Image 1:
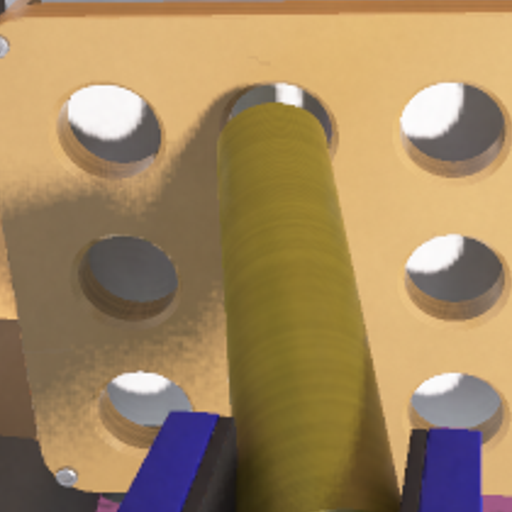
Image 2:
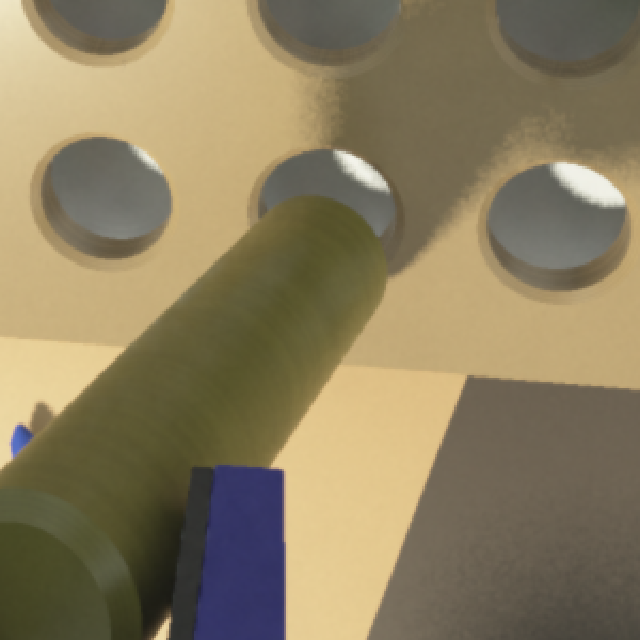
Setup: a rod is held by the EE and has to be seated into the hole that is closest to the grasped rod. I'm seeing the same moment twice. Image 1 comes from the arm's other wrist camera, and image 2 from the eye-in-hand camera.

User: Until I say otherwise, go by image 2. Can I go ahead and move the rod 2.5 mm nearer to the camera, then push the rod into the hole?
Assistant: No. Tilt the rod's rear end 13 deg to the right and 7 deg further from the camera, pivoting on its tip. Then make that move, and guide it straight in.
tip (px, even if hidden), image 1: [271, 142]
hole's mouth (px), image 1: [278, 135]
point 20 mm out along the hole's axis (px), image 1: [261, 187]
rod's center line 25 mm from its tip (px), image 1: [282, 229]
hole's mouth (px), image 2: [325, 217]
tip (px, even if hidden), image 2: [321, 259]
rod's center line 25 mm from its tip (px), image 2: [264, 327]
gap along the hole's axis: 7.9 mm
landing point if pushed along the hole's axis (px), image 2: [325, 233]
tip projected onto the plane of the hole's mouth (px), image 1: [277, 123]
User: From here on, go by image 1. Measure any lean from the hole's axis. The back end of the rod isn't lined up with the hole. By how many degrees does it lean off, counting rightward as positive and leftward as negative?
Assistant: +15°
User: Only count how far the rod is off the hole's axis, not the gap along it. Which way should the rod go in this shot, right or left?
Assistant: It should go right.
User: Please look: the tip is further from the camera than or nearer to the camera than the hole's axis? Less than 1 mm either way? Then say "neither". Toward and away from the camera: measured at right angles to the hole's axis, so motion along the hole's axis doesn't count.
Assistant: nearer
